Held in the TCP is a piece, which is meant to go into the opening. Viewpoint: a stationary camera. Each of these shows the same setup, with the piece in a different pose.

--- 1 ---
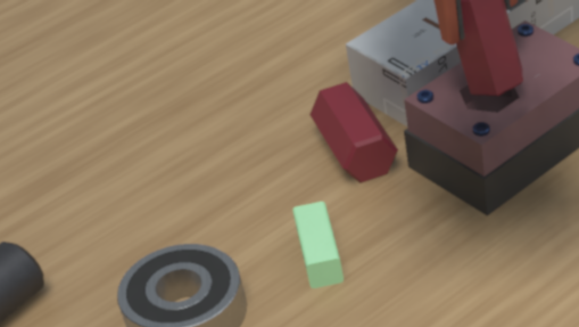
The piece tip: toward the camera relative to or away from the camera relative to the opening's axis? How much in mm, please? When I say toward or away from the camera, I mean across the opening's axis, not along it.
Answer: 1.4 mm toward
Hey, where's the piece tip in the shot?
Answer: [497, 83]
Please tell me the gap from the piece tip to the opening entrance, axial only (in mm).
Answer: 5.5

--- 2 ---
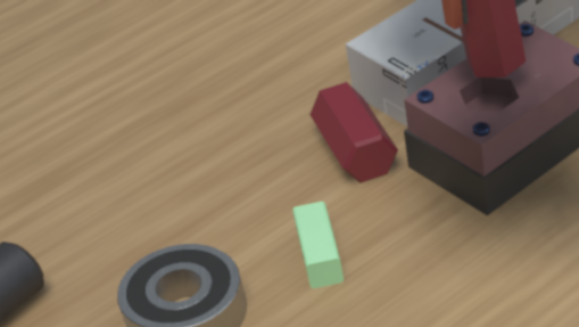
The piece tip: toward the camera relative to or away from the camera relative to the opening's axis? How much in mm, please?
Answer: 5.7 mm away
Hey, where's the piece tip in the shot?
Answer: [497, 64]
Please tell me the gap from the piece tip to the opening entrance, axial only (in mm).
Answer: 8.8

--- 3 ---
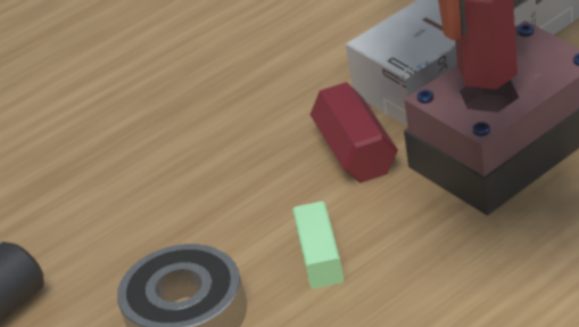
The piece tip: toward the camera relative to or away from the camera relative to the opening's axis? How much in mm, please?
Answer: 0.0 mm
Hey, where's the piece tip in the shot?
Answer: [487, 73]
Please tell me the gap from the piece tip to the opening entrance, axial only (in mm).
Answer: 9.1

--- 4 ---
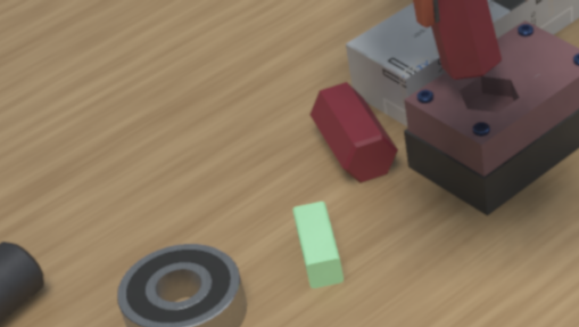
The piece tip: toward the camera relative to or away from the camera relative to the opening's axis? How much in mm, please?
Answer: 1.6 mm away
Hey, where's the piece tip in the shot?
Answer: [472, 66]
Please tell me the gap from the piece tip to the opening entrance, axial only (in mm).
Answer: 11.4

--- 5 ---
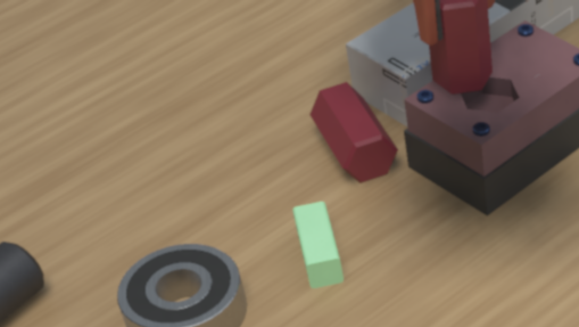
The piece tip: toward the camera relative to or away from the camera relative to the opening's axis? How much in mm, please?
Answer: 8.7 mm away
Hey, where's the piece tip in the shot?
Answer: [462, 78]
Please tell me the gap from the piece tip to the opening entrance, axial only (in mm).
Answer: 1.2

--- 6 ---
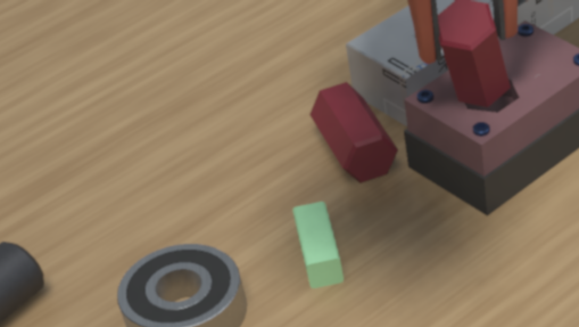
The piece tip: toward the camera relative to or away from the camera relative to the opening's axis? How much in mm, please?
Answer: 0.5 mm away
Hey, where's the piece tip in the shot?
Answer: [481, 83]
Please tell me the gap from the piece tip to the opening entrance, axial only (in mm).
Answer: 4.5
